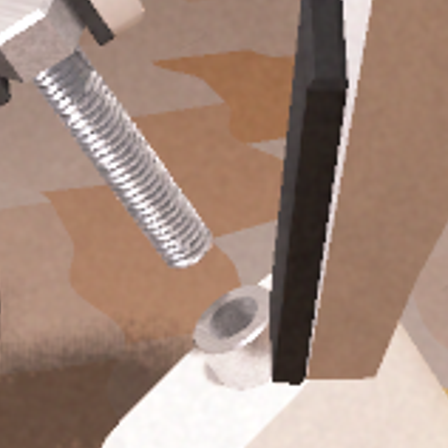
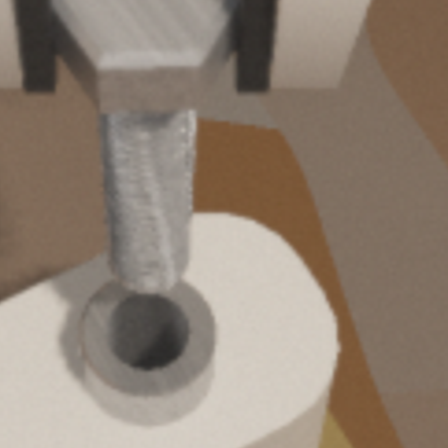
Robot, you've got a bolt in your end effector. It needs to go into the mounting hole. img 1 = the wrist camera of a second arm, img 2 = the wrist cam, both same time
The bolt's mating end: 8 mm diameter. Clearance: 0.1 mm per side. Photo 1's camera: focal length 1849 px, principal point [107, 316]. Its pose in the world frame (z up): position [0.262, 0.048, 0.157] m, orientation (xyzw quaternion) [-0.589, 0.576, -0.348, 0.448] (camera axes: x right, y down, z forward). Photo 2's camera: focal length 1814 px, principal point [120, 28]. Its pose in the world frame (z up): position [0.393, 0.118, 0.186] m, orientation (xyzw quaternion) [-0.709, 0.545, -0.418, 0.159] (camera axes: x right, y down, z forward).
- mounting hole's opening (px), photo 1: [232, 317]
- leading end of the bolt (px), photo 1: [189, 250]
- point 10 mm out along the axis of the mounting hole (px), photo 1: [198, 269]
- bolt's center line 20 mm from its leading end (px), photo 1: [117, 149]
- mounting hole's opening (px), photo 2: [147, 331]
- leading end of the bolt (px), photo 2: [148, 255]
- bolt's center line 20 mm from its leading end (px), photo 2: [147, 155]
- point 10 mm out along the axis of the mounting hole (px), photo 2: [147, 287]
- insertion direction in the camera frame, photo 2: [0.02, 0.55, 0.83]
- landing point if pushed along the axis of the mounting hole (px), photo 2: [148, 310]
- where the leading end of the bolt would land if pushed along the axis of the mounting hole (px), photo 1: [231, 308]
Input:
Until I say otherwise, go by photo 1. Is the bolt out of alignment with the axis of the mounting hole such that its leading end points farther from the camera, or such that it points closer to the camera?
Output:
farther
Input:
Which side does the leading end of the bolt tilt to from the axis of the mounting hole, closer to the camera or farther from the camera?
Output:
farther
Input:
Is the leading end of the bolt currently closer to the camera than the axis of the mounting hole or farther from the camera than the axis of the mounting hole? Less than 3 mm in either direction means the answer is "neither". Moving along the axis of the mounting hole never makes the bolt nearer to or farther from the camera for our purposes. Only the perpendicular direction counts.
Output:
neither
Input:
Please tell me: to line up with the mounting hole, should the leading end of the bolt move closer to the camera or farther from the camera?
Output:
closer
